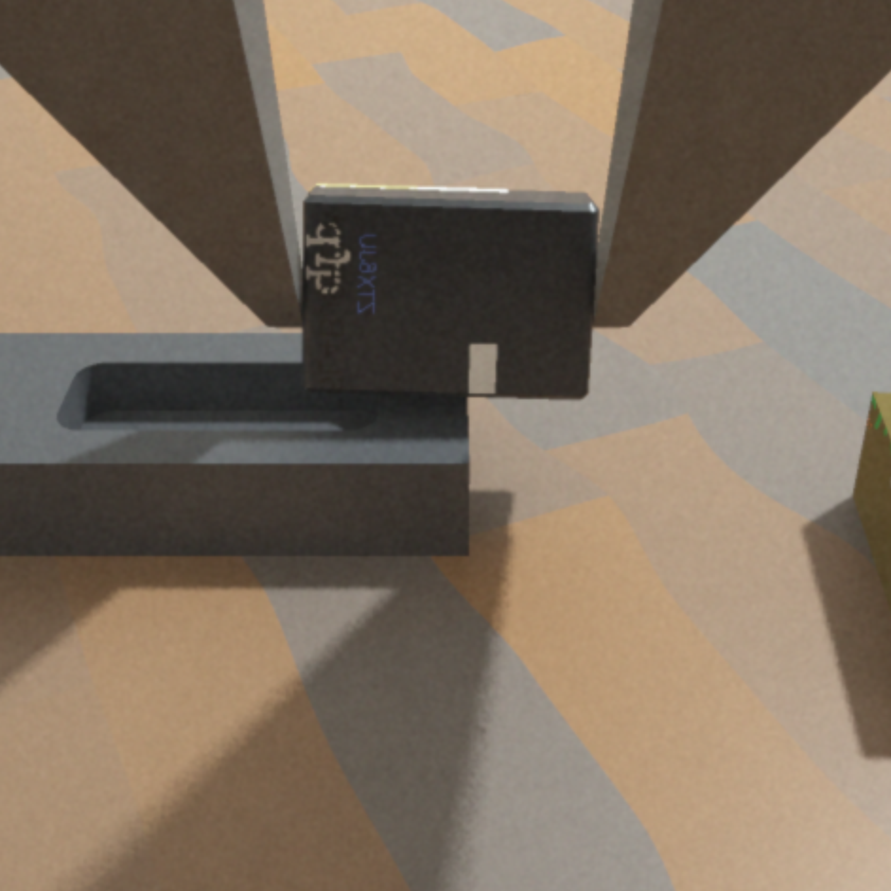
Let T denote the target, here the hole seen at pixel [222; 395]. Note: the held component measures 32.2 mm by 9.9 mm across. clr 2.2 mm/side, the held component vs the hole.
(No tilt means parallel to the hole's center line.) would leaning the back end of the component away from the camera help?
no
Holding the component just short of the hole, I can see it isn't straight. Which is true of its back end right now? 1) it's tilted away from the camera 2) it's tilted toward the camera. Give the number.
1
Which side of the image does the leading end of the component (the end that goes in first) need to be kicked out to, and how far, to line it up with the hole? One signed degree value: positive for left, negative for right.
-4°
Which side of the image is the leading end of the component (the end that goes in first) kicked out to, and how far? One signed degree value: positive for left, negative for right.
4°
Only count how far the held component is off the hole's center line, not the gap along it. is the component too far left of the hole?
no
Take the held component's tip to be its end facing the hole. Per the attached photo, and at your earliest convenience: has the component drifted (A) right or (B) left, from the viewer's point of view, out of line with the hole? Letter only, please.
A
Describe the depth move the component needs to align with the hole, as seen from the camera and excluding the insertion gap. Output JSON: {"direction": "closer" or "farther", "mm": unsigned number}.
{"direction": "farther", "mm": 3.5}
